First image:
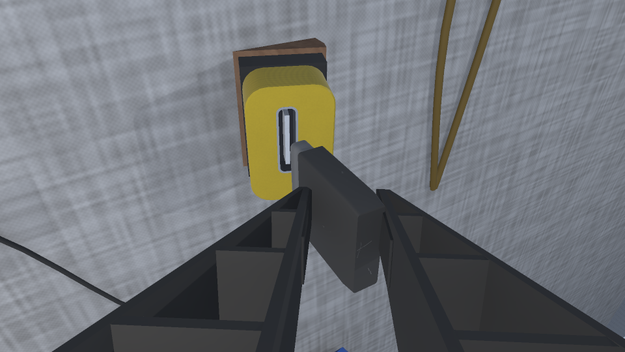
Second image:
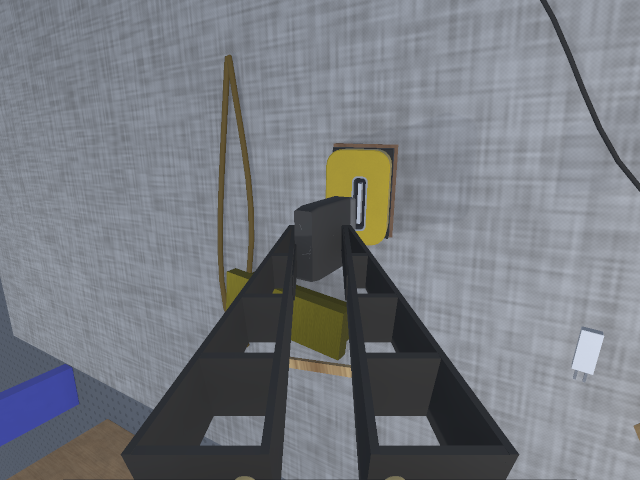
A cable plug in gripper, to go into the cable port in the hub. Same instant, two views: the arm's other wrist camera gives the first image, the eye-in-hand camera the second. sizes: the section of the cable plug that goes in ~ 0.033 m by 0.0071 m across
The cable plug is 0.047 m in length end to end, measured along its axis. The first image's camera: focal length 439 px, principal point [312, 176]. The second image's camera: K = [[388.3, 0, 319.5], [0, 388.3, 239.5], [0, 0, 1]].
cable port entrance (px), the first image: [287, 141]
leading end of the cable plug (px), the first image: [299, 177]
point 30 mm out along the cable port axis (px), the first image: [297, 178]
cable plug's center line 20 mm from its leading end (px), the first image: [325, 205]
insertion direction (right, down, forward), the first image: [-0.18, -0.58, 0.80]
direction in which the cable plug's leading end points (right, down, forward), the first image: [-0.48, -0.49, 0.72]
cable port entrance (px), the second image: [358, 204]
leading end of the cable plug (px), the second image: [349, 226]
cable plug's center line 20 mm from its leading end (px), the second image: [332, 233]
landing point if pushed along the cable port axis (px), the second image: [358, 213]
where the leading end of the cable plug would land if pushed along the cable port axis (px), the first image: [287, 129]
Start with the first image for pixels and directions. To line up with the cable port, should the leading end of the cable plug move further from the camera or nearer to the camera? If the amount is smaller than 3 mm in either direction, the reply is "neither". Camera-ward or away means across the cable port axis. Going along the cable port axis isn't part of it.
further
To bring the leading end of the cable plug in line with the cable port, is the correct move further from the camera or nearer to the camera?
further
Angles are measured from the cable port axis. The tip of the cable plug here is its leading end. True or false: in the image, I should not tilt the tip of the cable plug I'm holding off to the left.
True
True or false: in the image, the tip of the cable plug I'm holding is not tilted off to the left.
False
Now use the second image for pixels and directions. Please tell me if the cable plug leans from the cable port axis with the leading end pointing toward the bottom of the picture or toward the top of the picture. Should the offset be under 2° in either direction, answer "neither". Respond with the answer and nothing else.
neither
